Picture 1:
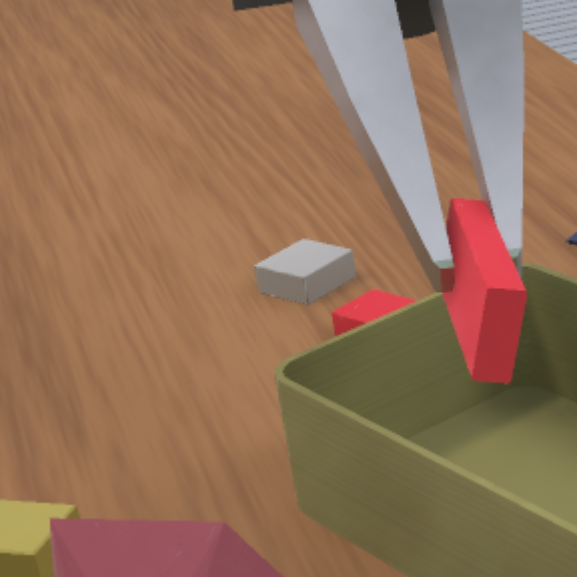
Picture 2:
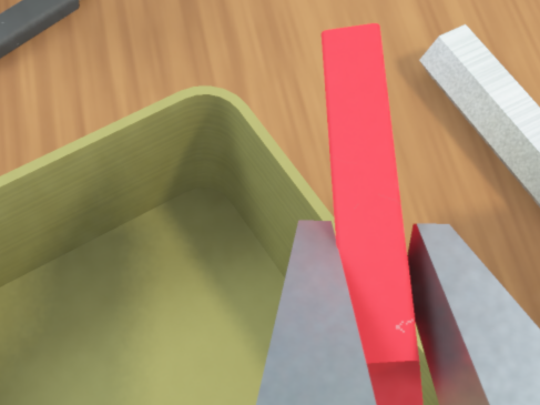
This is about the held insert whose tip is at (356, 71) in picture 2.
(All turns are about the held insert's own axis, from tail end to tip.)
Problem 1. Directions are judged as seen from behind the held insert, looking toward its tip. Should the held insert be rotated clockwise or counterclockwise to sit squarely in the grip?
Clockwise

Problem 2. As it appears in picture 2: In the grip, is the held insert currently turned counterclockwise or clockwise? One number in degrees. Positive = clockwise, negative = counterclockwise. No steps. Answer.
-15.0
